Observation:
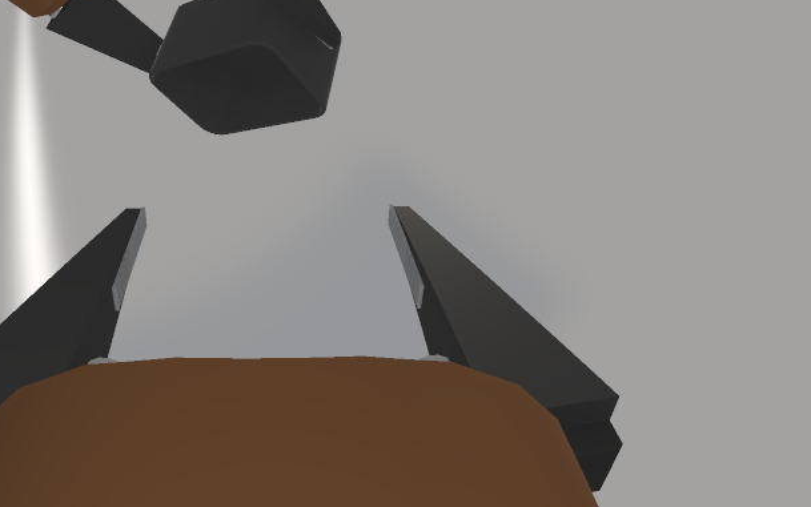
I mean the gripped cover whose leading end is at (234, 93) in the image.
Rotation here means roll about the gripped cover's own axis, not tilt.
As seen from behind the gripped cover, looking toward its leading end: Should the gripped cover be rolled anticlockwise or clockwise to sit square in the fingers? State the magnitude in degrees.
11 deg clockwise
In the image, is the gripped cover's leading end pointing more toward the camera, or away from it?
Toward
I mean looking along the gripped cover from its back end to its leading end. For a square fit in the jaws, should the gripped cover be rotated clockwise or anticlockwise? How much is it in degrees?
11 deg clockwise
